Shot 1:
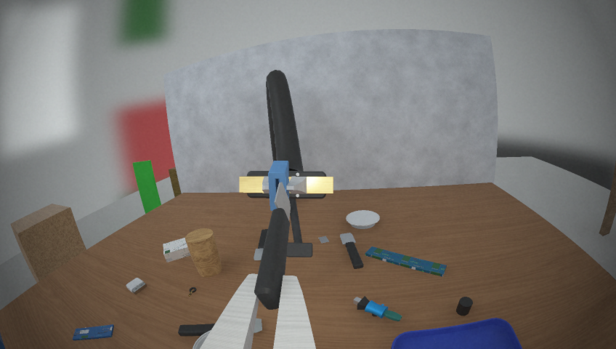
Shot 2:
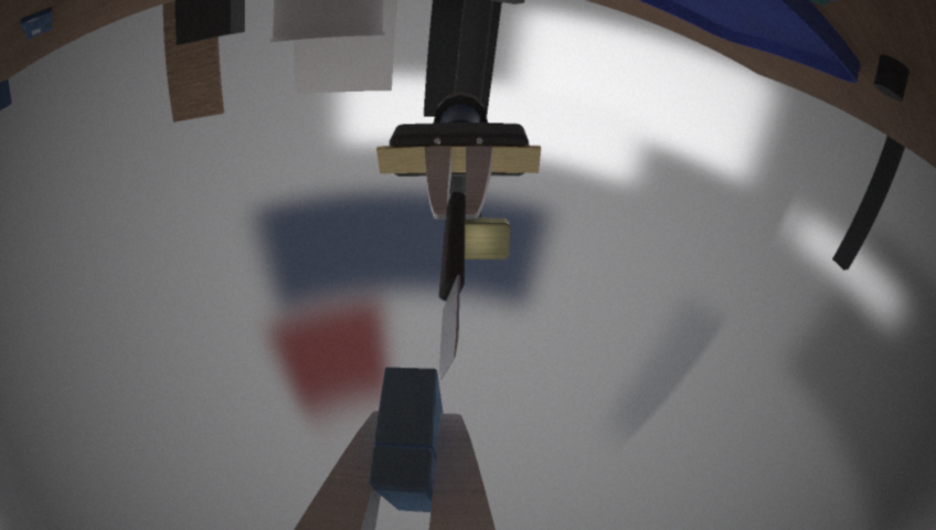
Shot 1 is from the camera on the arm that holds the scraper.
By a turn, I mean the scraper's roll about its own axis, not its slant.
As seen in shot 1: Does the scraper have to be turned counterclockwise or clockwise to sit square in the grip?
Clockwise
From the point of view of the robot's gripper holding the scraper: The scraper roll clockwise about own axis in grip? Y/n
No
